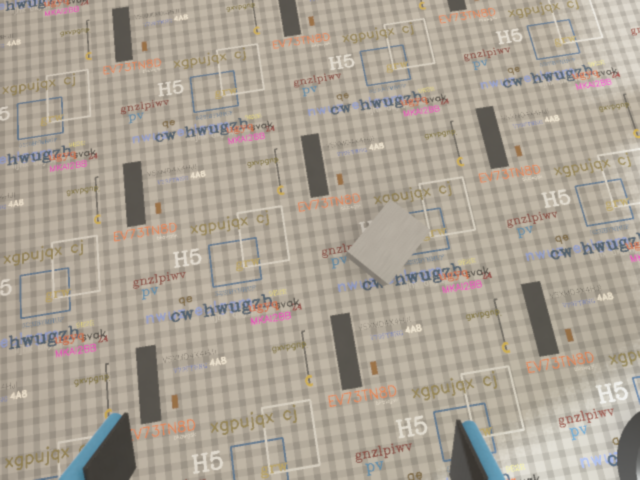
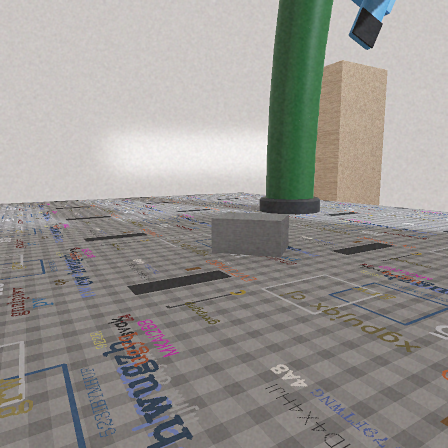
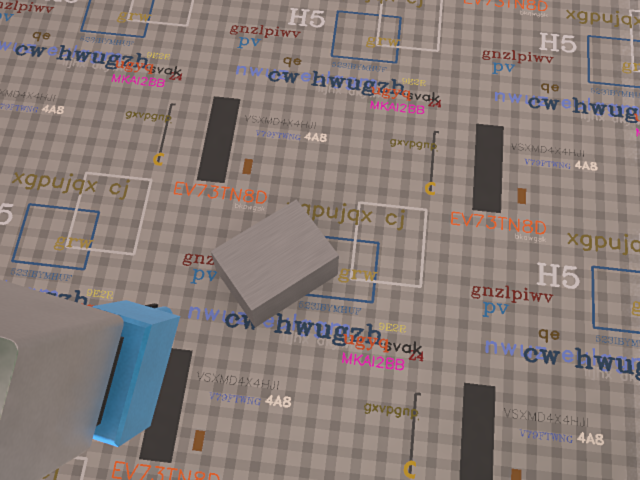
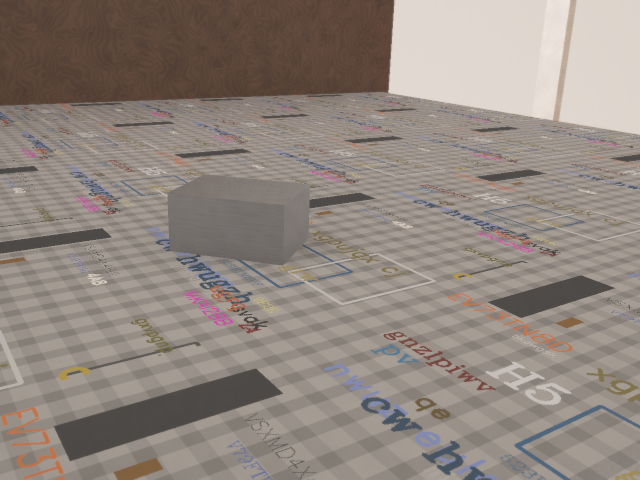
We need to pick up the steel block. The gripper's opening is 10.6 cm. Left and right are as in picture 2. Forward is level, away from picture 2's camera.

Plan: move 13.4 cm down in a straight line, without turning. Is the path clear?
Yes.
